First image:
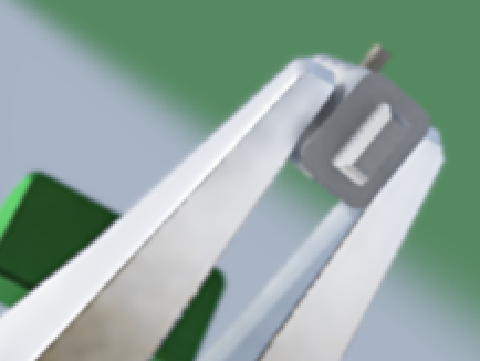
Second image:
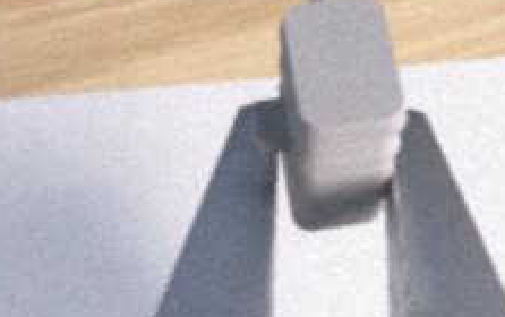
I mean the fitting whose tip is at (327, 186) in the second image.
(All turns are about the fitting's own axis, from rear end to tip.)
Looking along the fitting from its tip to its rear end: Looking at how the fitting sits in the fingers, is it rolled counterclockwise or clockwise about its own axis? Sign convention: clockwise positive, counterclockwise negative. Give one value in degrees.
11
